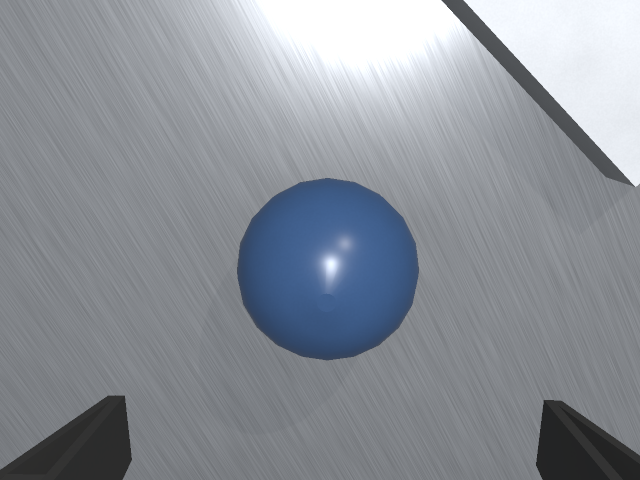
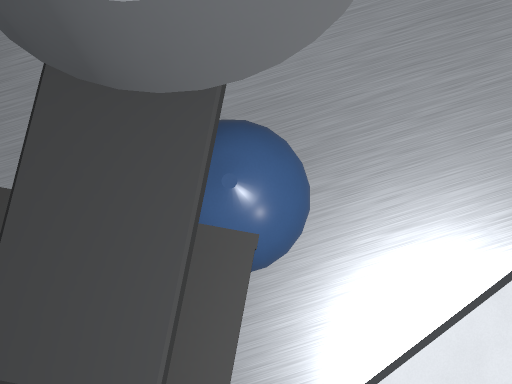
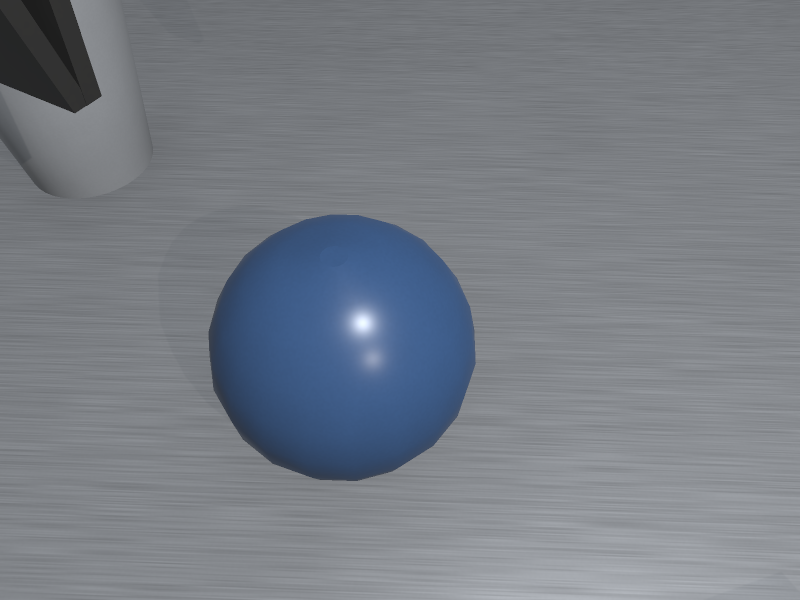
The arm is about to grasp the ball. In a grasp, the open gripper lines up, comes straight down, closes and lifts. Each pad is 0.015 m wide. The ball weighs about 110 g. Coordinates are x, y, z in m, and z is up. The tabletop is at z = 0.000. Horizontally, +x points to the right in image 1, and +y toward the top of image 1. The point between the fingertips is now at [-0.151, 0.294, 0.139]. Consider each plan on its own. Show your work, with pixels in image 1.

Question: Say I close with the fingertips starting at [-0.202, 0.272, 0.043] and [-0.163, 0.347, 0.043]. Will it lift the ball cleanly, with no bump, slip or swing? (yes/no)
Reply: Open fingertips: [201, 329] and [301, 132]
Their height above the table: 0.043 m
Way in: clear.
The fingers overlap it by 0.016 m from their tips.
They meet a corner or a slope.
That's too steep for friction to hold.
Answer: no

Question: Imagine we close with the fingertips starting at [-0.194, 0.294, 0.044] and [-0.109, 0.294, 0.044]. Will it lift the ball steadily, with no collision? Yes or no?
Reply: Open fingertips: [219, 276] and [447, 277]
Their height above the table: 0.044 m
Way in: clear.
The fingers overlap it by 0.026 m from their tips.
Width at the pads: 0.067 m
Once gripped, the pads press on it about 10° from head-on.
Weight: about 110 g
Center of mass: [327, 268], 0.000 m horizontally from the middle of where it's gripped
The pads can hold that.
Answer: Yes
